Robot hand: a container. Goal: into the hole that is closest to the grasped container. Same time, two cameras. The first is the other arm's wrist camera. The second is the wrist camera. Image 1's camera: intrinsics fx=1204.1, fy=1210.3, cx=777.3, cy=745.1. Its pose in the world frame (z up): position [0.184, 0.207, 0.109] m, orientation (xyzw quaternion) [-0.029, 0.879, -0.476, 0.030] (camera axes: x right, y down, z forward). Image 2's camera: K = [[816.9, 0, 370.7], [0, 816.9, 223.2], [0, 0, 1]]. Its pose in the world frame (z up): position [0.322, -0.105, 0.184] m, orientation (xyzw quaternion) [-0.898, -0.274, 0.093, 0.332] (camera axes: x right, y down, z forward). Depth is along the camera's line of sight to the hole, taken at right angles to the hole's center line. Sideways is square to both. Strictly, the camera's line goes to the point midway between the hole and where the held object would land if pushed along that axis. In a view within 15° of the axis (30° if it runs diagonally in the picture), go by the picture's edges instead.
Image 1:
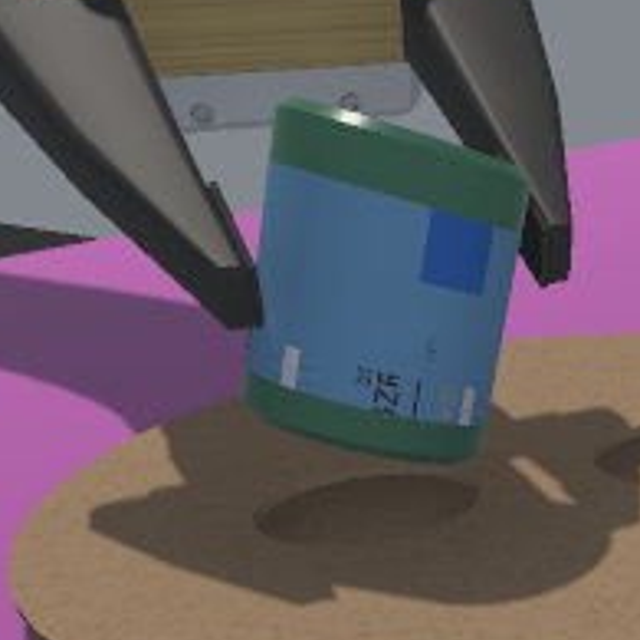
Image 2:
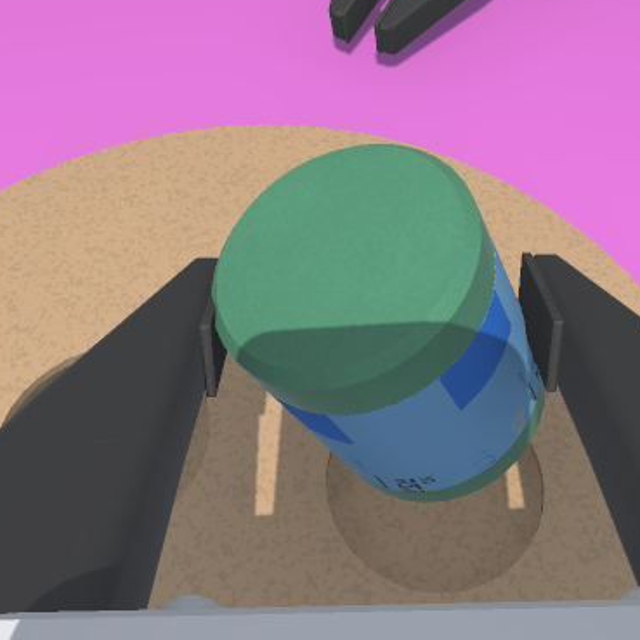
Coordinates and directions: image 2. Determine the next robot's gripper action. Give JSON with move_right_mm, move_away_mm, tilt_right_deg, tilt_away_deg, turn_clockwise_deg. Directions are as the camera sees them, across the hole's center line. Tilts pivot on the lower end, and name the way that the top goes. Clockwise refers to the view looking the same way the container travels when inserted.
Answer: {"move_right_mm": 2.5, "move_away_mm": -10.5, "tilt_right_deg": 20, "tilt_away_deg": 8, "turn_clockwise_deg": 0}

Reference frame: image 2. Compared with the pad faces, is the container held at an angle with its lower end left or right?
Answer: right
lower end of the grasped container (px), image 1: (363, 433)
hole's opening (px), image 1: (368, 501)
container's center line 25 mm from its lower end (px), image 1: (382, 307)
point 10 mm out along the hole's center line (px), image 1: (358, 457)
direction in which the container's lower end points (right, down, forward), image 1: [-0.26, 0.91, 0.33]
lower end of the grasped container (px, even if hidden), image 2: (436, 394)
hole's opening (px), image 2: (434, 478)
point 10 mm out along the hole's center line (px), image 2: (438, 459)
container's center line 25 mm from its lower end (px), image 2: (398, 339)
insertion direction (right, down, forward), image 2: [-0.01, 0.65, 0.76]
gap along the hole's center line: 18 mm
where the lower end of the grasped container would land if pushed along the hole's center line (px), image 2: (430, 433)
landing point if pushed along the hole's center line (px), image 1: (381, 517)

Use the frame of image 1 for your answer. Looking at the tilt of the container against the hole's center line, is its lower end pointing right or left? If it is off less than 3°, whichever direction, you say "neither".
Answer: left

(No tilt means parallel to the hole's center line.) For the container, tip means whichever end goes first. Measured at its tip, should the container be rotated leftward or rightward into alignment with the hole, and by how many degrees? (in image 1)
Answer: Rightward, 20°
